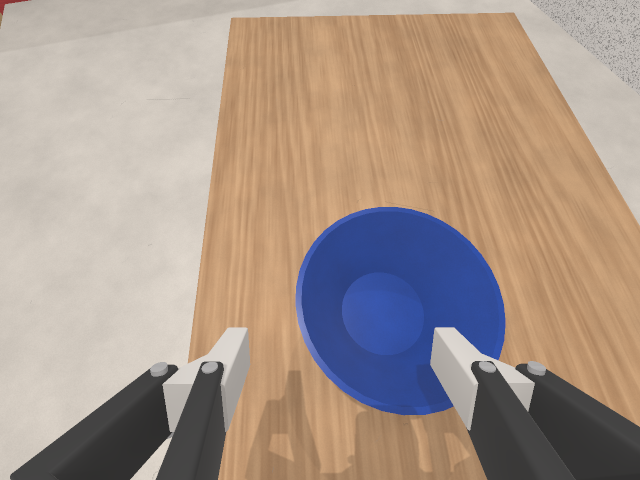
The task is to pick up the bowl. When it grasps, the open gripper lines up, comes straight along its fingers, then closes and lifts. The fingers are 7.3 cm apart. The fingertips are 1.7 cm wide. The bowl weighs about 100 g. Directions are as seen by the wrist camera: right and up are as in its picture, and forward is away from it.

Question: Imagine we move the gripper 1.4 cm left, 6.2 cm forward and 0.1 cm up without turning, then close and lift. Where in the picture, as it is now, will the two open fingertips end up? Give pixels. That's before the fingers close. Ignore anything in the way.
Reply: (251, 307) and (371, 307)

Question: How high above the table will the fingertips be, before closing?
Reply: 3.7 cm

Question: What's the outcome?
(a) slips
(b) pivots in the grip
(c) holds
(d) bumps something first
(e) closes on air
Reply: b

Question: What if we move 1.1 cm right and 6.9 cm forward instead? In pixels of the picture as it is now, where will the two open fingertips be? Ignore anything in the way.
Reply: (292, 307) and (407, 307)

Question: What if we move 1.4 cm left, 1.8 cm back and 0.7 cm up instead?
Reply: (192, 346) and (410, 345)
